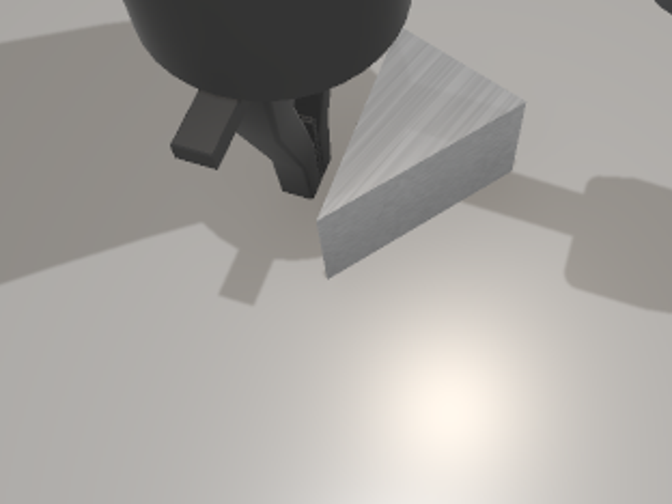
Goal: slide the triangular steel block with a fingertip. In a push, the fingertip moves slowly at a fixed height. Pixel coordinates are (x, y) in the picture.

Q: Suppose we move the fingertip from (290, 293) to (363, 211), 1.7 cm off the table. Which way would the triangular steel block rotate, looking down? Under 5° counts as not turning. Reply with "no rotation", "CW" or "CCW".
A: no rotation
